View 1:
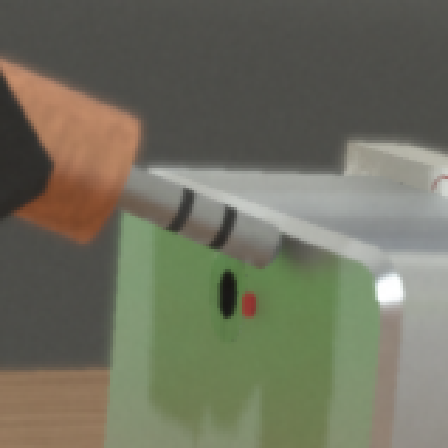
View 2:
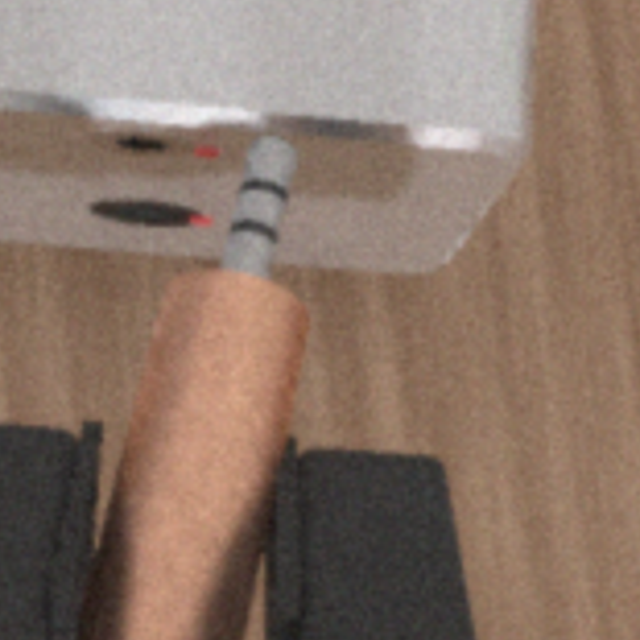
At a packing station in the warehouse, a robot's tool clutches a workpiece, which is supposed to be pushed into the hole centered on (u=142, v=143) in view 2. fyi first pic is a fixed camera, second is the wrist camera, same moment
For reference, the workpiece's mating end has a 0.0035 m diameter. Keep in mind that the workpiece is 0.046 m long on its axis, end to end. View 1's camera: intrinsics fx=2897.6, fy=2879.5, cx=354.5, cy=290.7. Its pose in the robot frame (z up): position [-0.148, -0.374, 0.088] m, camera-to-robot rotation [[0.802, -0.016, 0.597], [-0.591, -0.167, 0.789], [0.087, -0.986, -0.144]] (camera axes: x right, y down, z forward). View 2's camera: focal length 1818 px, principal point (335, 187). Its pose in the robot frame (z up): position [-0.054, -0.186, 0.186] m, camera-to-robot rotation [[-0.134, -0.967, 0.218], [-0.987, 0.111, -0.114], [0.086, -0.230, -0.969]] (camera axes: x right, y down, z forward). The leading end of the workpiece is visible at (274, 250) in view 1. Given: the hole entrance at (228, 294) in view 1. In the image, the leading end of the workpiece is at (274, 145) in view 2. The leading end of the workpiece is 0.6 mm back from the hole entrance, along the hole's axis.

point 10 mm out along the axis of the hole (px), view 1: (109, 292)
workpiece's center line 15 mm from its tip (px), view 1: (96, 174)
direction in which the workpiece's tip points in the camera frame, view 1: [0.87, 0.37, 0.32]
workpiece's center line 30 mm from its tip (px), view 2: (186, 525)
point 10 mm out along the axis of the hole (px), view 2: (130, 274)
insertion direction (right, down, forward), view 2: [0.07, -0.97, 0.24]
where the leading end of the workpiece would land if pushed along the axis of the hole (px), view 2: (275, 137)
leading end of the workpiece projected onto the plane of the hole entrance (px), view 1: (282, 250)
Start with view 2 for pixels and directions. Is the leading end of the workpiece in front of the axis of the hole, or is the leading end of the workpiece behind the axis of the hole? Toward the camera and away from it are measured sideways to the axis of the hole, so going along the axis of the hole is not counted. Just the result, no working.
in front
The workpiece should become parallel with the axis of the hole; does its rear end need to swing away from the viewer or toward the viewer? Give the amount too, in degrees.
away, 20°
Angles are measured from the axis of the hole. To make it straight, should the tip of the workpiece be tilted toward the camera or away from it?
The tip should be tilted 20° toward the camera.
